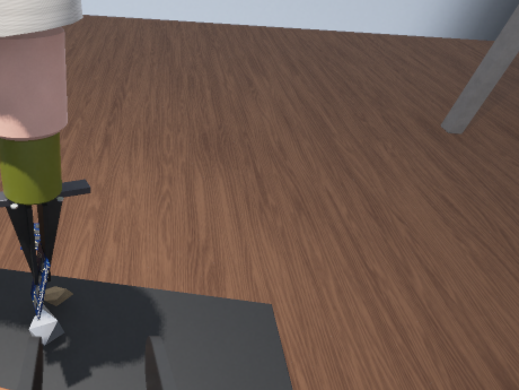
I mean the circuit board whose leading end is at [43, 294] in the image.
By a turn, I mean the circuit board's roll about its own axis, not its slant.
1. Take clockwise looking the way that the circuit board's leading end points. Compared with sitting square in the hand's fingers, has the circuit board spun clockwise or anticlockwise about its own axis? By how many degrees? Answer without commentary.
Anticlockwise, 12 deg
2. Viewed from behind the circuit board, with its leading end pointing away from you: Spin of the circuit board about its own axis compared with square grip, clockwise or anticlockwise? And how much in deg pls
Anticlockwise, 12 deg
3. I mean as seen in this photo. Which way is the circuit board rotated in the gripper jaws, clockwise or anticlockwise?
Clockwise
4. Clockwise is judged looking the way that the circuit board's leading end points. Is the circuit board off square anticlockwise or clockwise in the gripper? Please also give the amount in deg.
Anticlockwise, 12 deg
